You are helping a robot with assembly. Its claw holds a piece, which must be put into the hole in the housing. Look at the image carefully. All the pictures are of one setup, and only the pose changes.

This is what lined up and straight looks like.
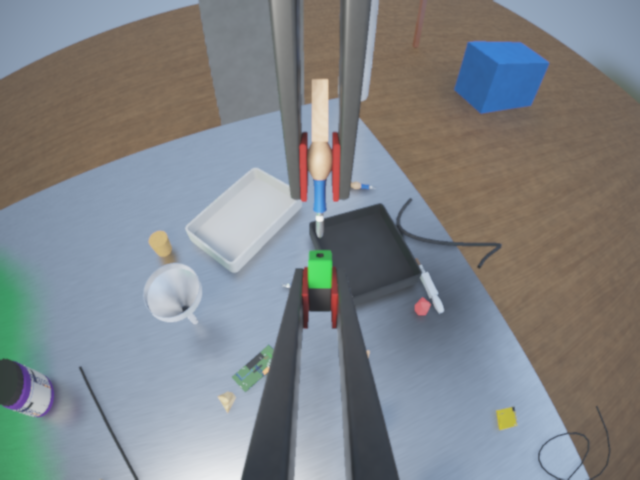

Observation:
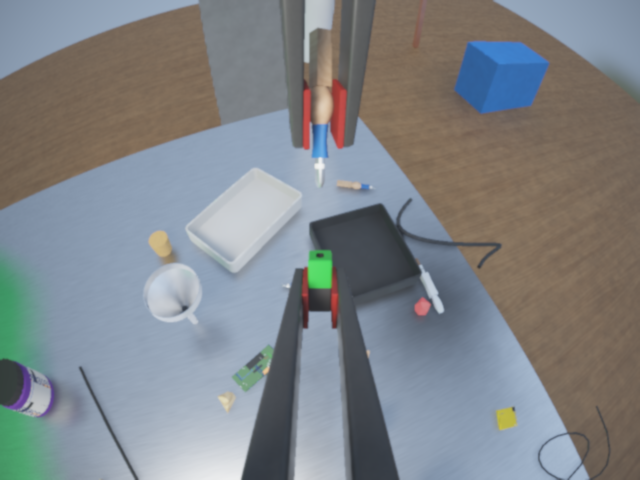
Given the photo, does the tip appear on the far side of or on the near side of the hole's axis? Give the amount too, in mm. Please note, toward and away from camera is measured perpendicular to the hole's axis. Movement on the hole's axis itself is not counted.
near side, 2 mm
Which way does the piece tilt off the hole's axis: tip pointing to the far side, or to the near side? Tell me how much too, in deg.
near side, 7°
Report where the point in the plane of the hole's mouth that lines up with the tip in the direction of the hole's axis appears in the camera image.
(319, 257)
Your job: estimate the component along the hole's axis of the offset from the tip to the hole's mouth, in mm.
29 mm

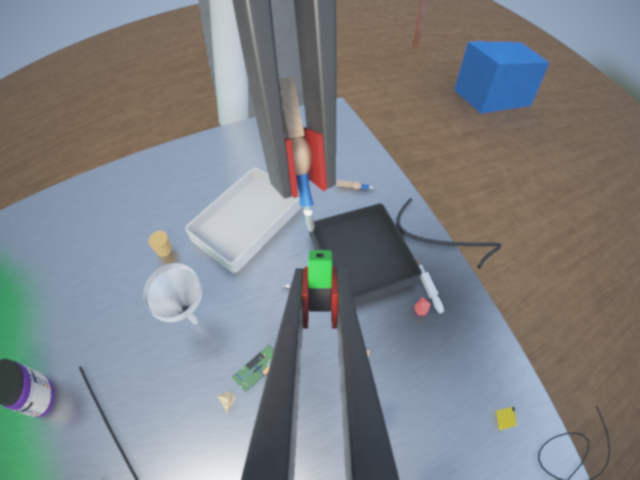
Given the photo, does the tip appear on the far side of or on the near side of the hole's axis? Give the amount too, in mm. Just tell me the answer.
far side, 2 mm
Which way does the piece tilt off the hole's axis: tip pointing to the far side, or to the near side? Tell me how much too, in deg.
near side, 3°
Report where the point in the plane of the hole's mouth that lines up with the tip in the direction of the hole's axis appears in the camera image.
(311, 253)
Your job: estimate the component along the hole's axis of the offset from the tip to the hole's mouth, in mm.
10 mm

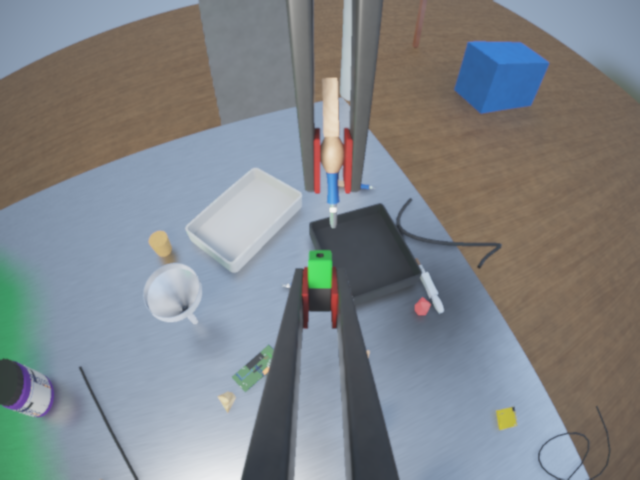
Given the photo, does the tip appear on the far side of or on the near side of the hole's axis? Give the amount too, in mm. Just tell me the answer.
far side, 8 mm
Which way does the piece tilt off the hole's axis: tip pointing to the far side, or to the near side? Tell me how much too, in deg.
near side, 1°
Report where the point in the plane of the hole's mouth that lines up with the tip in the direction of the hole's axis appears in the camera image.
(333, 248)
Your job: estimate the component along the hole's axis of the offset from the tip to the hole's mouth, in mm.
9 mm

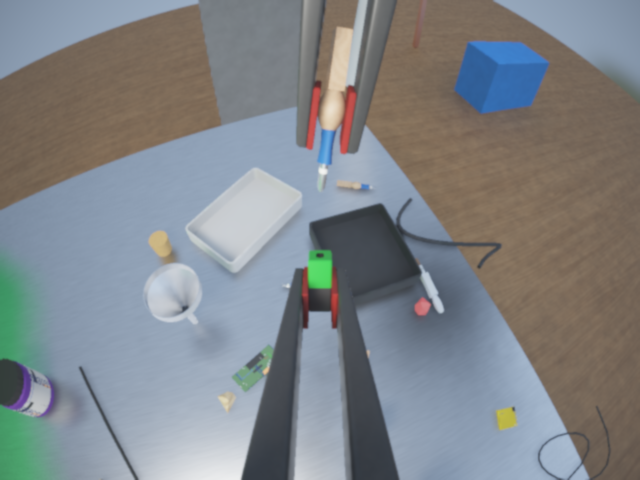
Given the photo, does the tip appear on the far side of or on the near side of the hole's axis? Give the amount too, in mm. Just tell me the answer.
near side, 3 mm
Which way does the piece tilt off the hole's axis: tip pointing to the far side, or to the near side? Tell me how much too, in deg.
far side, 1°
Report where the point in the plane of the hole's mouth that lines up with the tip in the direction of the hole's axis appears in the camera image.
(320, 257)
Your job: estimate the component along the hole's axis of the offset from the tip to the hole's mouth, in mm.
27 mm
